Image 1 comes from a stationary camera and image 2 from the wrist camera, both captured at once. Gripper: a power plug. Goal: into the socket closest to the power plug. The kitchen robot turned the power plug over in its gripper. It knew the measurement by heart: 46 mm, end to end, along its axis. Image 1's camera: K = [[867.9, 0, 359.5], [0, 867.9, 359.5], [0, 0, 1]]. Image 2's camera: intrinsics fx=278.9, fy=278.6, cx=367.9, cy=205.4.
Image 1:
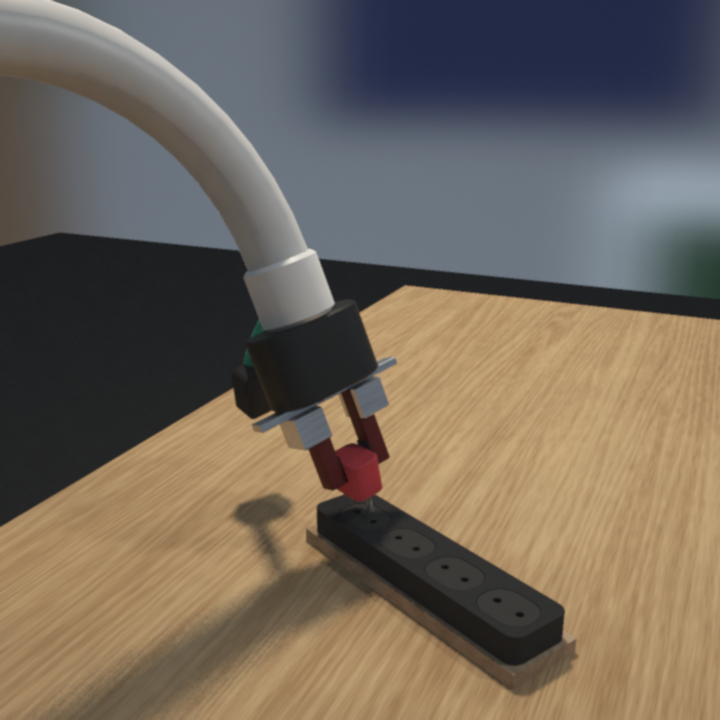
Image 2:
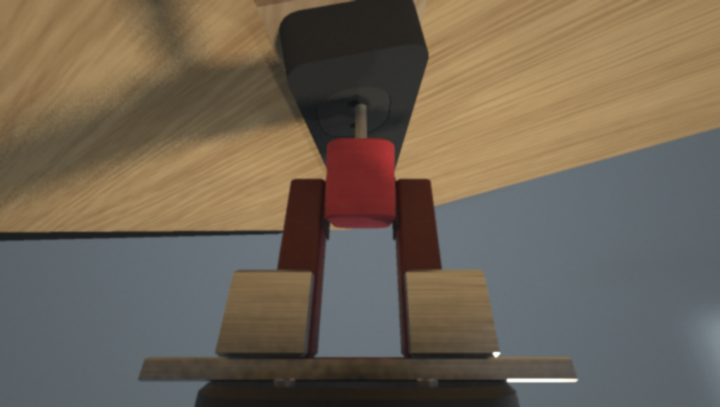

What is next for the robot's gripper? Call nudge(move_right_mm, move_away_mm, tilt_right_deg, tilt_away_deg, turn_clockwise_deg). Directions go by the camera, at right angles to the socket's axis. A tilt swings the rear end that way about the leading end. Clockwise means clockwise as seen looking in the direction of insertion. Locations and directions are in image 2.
nudge(-2.9, 5.8, 12, 1, 0)
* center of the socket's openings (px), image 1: [365, 516]
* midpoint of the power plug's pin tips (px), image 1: [362, 506]
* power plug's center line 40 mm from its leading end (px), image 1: [354, 461]
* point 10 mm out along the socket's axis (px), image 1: [365, 504]
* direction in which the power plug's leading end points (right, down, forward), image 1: [0.16, 0.89, 0.43]
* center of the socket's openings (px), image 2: [354, 115]
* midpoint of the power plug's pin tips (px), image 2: [361, 118]
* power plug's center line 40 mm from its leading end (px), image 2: [361, 209]
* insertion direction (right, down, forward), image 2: [-0.21, -0.96, 0.18]
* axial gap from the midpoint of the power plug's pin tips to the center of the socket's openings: 5.0 mm
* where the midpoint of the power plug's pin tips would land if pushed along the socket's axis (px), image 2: [359, 107]
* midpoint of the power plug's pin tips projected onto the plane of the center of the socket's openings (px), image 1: [362, 512]
